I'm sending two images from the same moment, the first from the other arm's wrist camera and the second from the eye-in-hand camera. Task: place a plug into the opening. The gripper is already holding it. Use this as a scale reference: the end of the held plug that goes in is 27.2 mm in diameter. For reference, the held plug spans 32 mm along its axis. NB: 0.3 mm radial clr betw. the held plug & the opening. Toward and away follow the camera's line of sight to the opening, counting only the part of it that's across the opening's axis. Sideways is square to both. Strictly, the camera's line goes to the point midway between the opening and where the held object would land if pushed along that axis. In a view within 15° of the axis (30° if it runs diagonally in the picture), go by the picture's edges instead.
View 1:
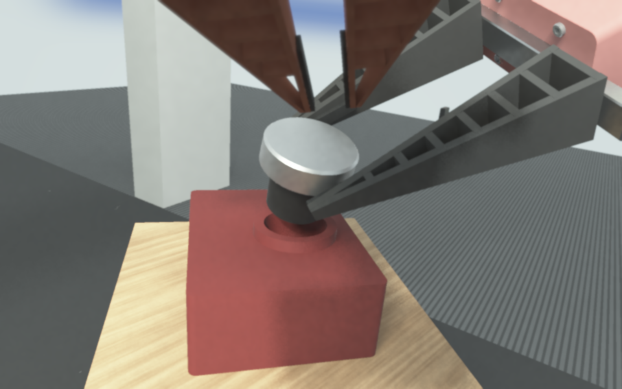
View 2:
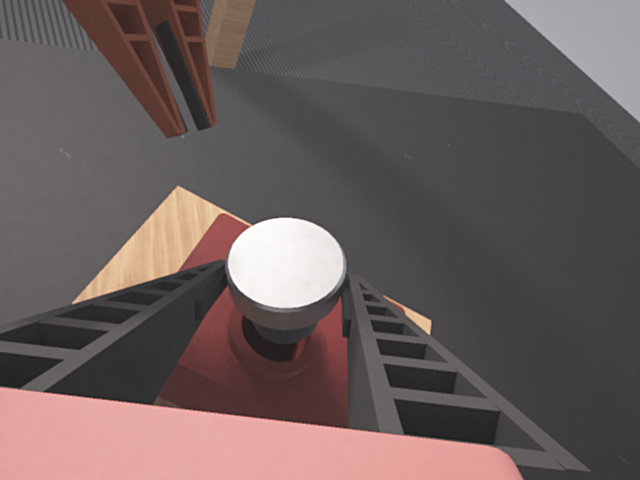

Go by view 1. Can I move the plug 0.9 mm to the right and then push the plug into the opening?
No. Tilt the plug's upper end 9 degrees to the left and 18 degrees away from the viewer, pivoting on its lower end. Then make that move, and slide it straight in.
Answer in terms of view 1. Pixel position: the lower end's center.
(294, 204)
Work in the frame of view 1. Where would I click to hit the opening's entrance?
(295, 222)
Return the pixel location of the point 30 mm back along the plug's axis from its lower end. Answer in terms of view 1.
(311, 146)
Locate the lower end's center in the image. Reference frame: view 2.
(285, 313)
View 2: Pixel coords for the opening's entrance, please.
(277, 327)
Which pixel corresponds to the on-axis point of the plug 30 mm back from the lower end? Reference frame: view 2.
(286, 263)
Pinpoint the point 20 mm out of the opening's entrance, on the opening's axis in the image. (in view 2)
(296, 300)
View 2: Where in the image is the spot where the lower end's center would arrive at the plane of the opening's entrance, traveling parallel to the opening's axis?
(277, 325)
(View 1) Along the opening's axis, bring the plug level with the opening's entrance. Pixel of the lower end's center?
(293, 223)
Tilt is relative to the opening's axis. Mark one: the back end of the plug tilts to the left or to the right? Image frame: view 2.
left
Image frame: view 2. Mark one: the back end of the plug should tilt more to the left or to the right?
right
